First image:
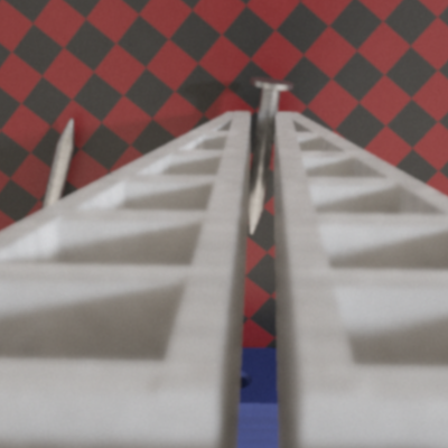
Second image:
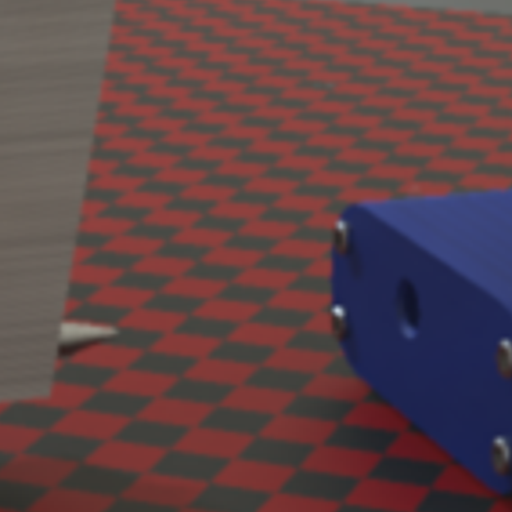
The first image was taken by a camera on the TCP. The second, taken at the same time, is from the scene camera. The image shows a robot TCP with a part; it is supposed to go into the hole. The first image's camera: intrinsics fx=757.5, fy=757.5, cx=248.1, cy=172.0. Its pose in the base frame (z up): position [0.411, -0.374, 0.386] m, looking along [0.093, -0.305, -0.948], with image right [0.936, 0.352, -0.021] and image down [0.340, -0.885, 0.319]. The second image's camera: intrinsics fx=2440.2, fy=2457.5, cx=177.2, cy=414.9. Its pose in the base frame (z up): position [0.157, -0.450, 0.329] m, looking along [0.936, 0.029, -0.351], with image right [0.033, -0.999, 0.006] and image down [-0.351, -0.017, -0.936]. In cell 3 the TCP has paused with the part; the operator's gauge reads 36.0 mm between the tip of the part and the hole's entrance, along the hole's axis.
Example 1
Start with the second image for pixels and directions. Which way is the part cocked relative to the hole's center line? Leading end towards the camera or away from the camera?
Towards

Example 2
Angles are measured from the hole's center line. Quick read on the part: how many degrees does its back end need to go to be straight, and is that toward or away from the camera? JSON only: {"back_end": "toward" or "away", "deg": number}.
{"back_end": "toward", "deg": 8}

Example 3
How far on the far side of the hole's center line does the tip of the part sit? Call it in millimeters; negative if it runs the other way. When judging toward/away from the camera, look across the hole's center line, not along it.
3.2

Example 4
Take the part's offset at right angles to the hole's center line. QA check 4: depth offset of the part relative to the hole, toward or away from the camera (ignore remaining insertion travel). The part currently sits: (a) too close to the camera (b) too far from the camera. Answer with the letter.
b
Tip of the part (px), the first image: (251, 233)
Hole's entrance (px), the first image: (236, 379)
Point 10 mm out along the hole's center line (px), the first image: (236, 341)
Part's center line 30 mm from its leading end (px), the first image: (270, 94)
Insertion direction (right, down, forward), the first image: [-0.01, 0.95, 0.32]
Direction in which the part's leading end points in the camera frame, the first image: [-0.13, 0.96, 0.25]
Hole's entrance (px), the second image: (407, 307)
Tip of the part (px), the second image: (117, 332)
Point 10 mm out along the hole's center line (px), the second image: (331, 315)
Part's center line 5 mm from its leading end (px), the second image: (76, 337)
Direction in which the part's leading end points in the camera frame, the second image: [0.98, -0.13, 0.16]
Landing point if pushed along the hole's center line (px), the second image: (396, 304)
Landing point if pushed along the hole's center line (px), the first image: (250, 378)

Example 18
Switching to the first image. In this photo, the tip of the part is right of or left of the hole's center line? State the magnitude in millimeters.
Right, 3.2 mm

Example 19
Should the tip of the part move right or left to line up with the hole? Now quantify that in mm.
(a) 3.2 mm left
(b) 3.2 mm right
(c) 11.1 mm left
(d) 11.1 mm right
a
